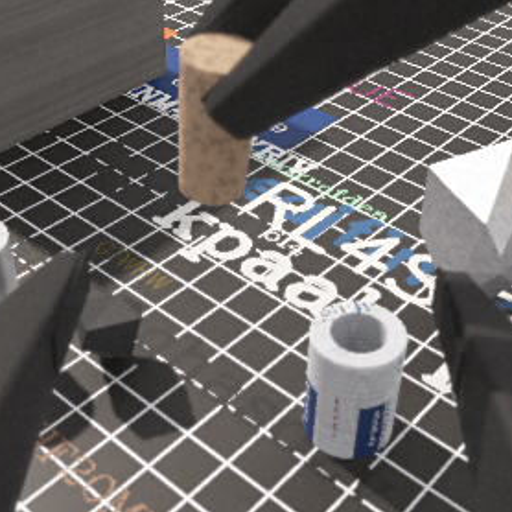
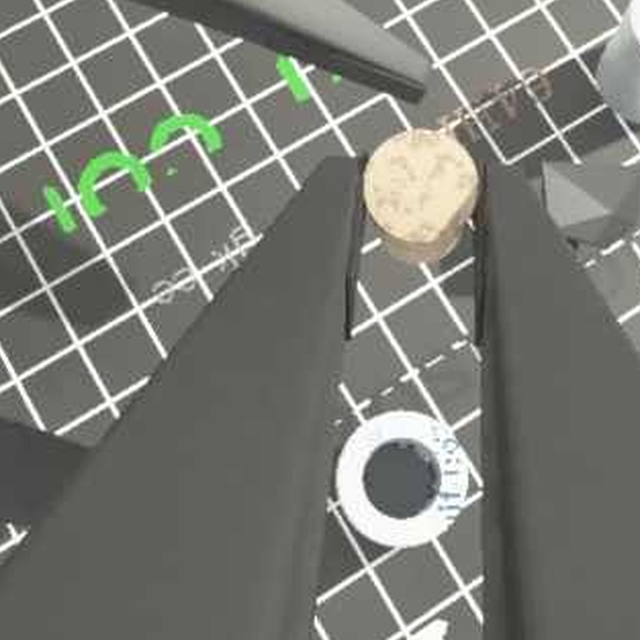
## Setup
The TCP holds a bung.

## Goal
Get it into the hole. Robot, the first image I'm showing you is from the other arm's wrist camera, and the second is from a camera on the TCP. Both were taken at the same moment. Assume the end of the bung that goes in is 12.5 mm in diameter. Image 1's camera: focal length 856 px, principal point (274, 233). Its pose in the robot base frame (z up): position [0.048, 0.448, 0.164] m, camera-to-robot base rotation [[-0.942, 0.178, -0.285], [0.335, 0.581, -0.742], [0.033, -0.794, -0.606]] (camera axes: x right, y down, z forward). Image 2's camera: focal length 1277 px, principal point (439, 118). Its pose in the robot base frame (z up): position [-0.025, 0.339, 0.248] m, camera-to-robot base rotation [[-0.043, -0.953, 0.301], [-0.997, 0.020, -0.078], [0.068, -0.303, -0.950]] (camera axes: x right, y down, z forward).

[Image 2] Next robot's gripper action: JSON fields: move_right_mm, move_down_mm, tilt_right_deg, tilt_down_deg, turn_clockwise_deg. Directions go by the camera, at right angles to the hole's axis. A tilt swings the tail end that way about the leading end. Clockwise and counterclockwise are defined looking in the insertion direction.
{"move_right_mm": -0.3, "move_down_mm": 31.9, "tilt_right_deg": 3, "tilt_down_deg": -4, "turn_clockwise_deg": 0}
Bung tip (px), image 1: (211, 185)
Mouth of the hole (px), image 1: (359, 332)
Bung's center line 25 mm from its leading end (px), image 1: (221, 56)
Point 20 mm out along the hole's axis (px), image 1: (368, 260)
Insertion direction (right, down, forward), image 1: [-0.03, 0.79, 0.61]
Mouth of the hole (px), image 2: (402, 477)
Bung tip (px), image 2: (419, 221)
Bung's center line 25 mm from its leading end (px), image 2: (420, 186)
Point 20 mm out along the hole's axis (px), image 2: (407, 473)
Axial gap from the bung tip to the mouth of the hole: 43 mm
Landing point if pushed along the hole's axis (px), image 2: (405, 280)
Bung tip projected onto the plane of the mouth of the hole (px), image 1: (214, 359)
